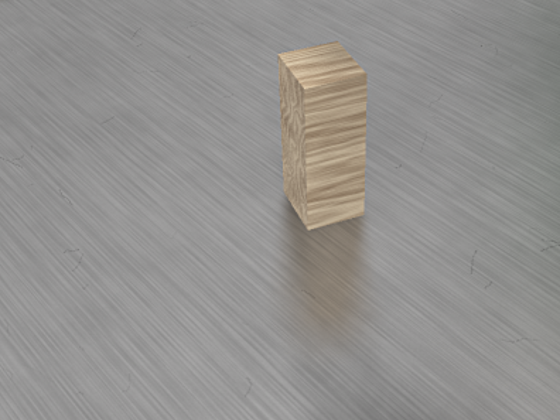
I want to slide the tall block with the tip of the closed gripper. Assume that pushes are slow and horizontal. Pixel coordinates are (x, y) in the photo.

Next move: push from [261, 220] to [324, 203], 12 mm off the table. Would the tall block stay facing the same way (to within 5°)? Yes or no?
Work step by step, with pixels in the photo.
In the photo, it goes mostly right.
The center of mass is at [322, 137]. Projected to the push's height, it's at [323, 185].
The push's line passes below the center of mass.
Pushing right, below the center of mass, turns it counterclockwise.
Answer: No
